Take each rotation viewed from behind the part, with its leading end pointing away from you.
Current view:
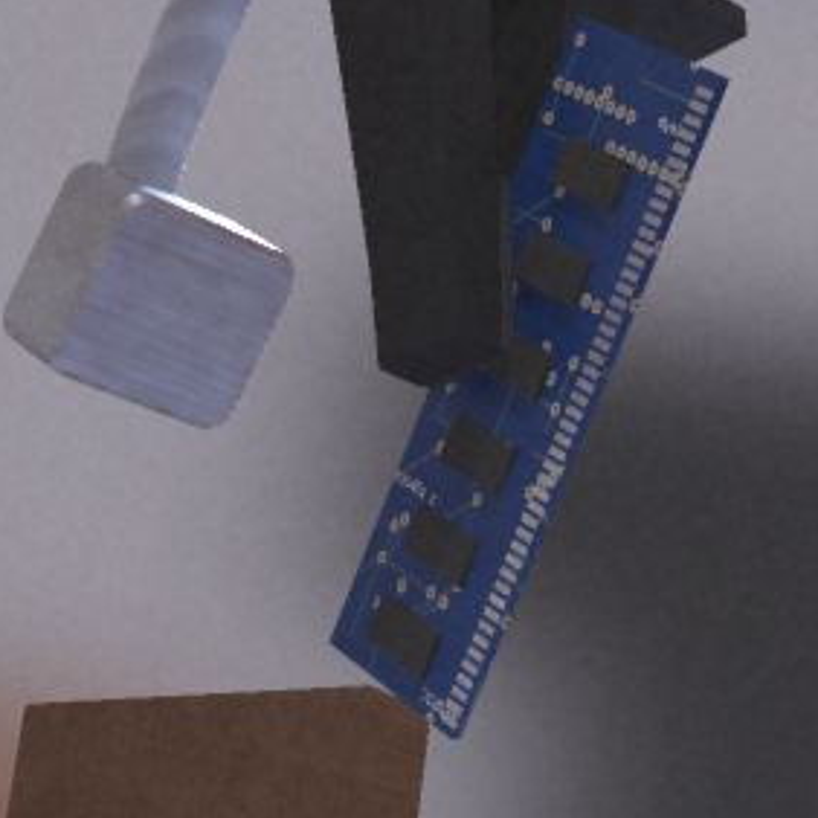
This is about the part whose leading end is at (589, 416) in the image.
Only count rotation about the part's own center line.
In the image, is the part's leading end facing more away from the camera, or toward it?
Toward
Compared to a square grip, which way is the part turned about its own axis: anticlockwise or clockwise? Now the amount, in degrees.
6 deg clockwise
